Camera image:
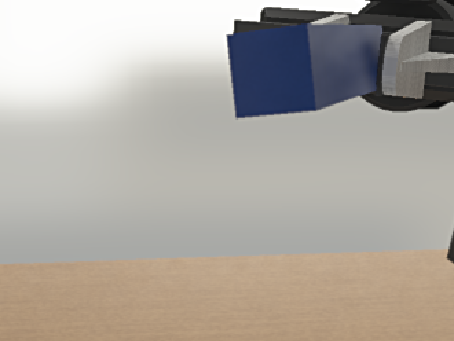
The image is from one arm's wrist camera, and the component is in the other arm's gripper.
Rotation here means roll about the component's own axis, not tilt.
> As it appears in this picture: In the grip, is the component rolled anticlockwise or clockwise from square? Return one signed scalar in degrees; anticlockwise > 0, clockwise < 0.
+12

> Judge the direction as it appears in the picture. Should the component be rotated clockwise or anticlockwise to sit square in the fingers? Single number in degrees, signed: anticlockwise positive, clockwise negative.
-12

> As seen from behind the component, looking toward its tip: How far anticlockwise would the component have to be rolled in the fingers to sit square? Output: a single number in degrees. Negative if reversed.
+12
